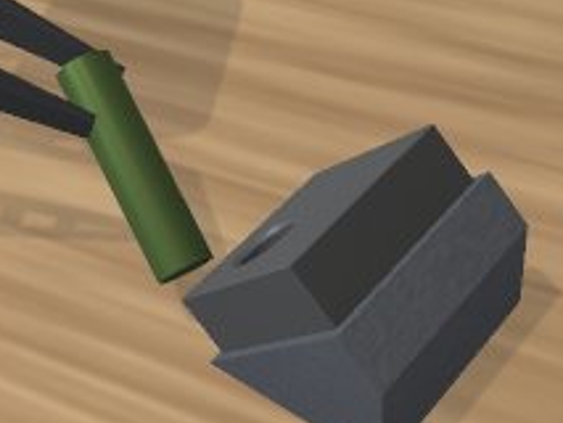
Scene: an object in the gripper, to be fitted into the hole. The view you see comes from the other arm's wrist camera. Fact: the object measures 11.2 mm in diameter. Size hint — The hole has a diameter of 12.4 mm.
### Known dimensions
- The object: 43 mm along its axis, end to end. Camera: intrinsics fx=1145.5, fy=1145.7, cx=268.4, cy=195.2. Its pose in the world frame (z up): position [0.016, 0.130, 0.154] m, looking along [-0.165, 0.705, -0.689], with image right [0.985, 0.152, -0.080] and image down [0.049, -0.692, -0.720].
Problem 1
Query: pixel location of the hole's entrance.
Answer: (264,241)
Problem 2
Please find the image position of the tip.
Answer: (186,270)
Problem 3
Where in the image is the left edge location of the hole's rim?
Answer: (237,263)
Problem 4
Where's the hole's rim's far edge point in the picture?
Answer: (260,237)
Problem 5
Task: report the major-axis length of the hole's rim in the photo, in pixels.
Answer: 70 px
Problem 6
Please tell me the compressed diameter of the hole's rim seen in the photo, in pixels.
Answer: 13 px
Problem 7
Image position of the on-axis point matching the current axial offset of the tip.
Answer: (254,228)
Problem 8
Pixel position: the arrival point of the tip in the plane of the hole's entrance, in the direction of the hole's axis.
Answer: (196,283)
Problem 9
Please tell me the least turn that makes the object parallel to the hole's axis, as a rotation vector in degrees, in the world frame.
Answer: [16, 2, 12]
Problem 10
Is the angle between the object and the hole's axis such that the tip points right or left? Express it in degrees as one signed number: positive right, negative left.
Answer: -10.4
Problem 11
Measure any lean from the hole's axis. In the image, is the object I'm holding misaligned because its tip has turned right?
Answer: No
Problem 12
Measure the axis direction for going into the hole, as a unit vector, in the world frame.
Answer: [0.60, -0.35, -0.72]
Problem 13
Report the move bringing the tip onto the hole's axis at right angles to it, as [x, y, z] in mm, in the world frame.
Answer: [13.4, 1.5, 10.4]
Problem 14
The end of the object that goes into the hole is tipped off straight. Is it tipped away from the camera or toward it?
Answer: toward
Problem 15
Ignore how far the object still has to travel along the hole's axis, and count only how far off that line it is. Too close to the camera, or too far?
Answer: Too far.
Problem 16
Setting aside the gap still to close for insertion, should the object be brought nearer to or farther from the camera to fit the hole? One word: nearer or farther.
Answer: nearer
